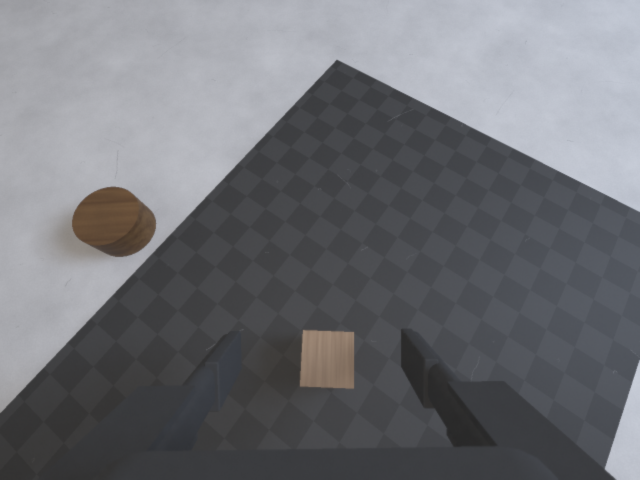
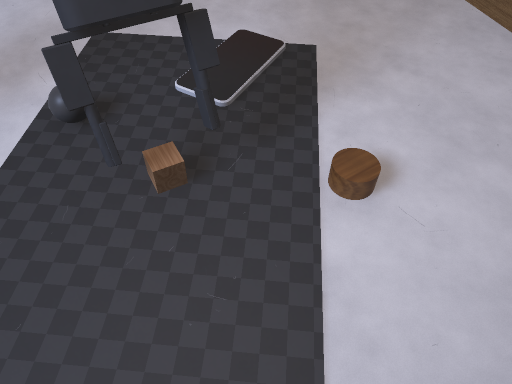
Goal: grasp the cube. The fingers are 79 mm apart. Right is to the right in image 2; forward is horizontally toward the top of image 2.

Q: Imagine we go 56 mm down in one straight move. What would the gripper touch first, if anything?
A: The table
